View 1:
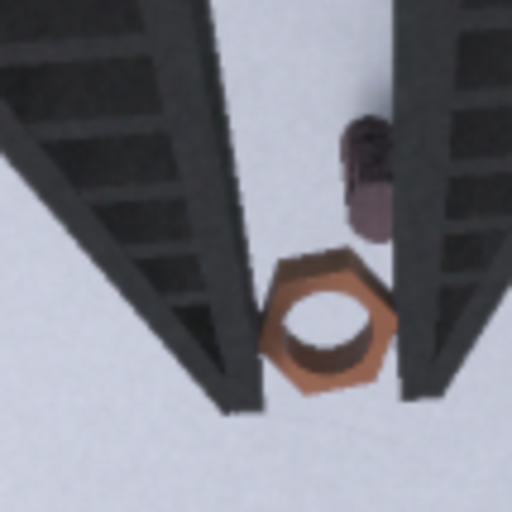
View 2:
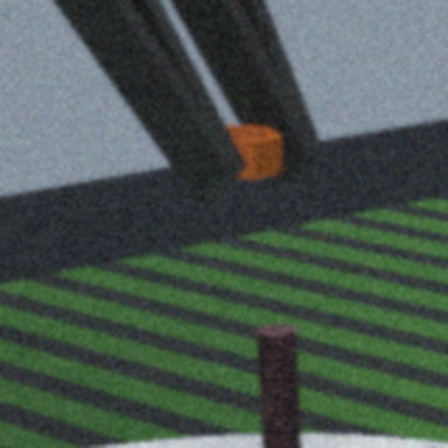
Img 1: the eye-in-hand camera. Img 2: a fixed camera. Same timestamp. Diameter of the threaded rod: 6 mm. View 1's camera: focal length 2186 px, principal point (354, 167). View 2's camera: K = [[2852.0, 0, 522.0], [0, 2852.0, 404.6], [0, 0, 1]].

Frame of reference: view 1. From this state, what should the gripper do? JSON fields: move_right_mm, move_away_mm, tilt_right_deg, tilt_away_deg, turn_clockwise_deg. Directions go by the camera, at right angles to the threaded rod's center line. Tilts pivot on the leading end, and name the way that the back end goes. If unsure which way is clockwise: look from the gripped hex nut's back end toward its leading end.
{"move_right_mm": 5.3, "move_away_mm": 0.0, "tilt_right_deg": 0, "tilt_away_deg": -5, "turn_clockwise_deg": 0}
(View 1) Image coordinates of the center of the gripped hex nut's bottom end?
(325, 306)
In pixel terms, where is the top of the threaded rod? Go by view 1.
(379, 213)
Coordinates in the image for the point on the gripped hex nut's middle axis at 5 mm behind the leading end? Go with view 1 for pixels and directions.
(327, 333)
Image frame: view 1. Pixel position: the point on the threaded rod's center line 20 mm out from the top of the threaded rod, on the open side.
(390, 287)
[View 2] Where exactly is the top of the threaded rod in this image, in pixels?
(276, 328)
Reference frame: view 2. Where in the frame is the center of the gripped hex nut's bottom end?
(240, 170)
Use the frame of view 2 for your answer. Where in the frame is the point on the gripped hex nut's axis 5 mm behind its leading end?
(240, 134)
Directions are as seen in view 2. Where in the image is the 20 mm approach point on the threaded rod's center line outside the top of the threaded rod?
(269, 185)
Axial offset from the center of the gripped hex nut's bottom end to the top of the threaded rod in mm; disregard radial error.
22.9 mm
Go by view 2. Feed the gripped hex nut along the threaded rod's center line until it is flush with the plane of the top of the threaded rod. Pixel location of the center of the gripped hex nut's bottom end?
(248, 336)
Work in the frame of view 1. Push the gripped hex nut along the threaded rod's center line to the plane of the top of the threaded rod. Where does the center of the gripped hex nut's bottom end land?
(320, 219)
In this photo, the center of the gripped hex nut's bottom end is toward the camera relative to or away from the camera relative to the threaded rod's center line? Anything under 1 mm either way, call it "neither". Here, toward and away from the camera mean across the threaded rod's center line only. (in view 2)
toward
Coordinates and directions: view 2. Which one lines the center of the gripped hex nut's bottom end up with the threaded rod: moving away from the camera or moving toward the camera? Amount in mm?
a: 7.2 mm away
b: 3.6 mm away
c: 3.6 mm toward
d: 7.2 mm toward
b
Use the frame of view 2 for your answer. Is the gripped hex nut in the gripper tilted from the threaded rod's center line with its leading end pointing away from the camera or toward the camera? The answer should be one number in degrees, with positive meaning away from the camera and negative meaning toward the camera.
3
